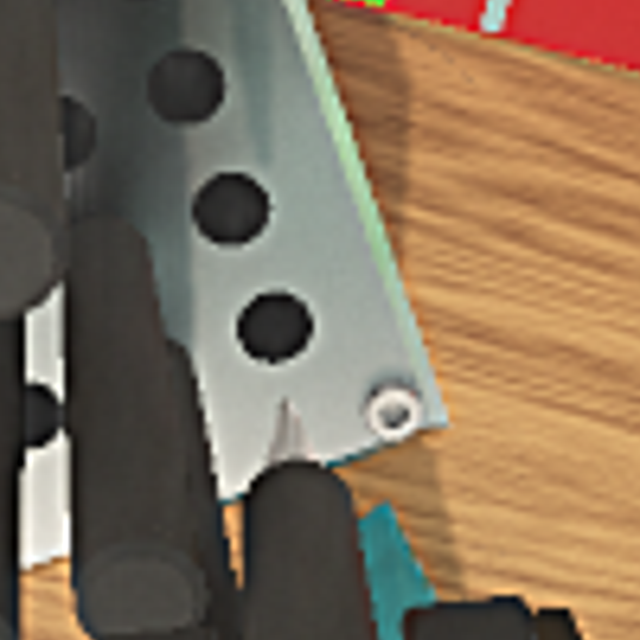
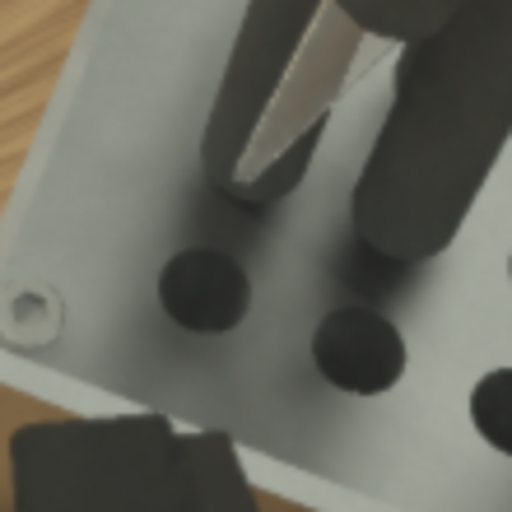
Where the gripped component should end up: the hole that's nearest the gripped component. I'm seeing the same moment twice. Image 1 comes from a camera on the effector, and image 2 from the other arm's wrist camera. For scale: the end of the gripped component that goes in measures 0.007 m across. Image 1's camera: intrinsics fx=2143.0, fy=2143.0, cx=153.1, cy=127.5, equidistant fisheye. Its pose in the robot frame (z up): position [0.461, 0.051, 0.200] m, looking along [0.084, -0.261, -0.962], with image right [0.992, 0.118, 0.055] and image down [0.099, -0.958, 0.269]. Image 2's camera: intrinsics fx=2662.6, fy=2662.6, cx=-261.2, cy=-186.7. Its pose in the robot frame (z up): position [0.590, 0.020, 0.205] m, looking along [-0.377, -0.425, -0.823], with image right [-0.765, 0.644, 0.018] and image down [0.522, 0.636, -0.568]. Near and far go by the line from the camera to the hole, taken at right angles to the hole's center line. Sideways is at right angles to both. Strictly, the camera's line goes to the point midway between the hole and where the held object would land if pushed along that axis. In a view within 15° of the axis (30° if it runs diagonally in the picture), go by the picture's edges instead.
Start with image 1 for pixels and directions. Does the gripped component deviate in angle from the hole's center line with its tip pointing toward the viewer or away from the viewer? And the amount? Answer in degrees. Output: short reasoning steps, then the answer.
If it were straight, the gripped component would be seen about 24° from end-on
It's seen about 16° from end-on
Its tail end leans 24 - 16 = 8° toward the viewer, so its tip points away from the viewer
=> away, 8 degrees
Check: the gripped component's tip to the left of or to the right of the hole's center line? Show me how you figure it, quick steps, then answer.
Tip at (286, 407), hole at (274, 327)
Gap along the axis ≈ 19.2 mm
Pushed straight in, it lands at (265, 335)
Its miss has a component of 10.8 px to the left
Scale that way ≈ 9.57 px/mm
Offset = 10.8 / 9.57 = 1.1 mm
=> left
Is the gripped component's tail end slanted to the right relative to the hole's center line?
no
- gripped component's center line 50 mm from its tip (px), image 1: (305, 589)
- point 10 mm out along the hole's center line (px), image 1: (285, 363)
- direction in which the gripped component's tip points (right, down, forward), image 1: [0.03, -0.14, 0.99]
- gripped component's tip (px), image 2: (242, 176)
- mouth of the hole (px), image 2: (204, 290)
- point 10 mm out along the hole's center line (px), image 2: (224, 240)
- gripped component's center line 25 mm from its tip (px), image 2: (353, 30)
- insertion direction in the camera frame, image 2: [-0.02, 0.57, 0.82]
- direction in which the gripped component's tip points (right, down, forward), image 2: [-0.17, 0.54, 0.82]
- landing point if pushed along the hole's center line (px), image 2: (203, 277)
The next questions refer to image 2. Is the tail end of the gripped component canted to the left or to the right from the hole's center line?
right
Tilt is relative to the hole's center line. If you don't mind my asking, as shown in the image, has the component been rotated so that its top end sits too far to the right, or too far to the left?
Its top end sits 9° too far to the right.
